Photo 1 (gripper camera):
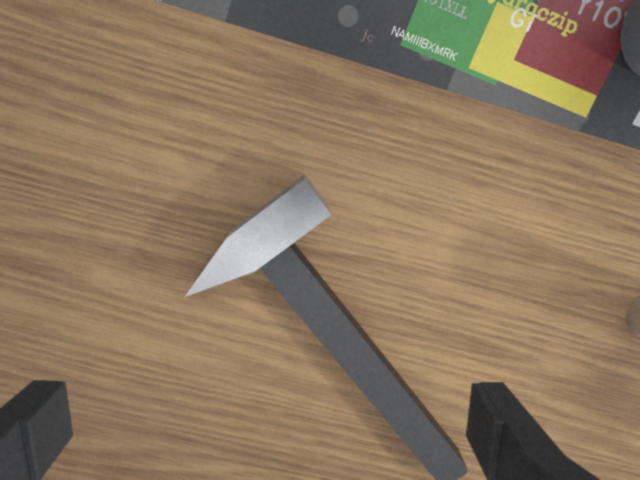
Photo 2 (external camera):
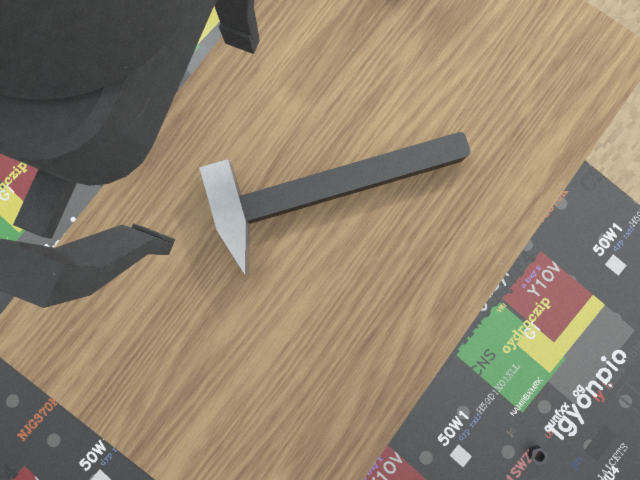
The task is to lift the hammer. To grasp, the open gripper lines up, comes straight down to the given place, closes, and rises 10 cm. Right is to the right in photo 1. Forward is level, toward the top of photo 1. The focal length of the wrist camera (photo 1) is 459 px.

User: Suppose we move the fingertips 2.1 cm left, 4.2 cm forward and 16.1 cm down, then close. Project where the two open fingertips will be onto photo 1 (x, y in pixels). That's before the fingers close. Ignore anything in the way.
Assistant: [162, 178] and [348, 180]

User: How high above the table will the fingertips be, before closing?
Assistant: 0.9 cm

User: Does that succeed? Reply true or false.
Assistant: false

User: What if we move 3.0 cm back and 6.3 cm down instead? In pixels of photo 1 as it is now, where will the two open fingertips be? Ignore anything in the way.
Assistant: [155, 377] and [412, 378]

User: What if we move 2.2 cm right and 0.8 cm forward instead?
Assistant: [149, 382] and [550, 384]

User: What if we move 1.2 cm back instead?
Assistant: [76, 445] and [464, 445]

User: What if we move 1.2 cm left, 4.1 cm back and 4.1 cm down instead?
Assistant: [106, 437] and [392, 438]
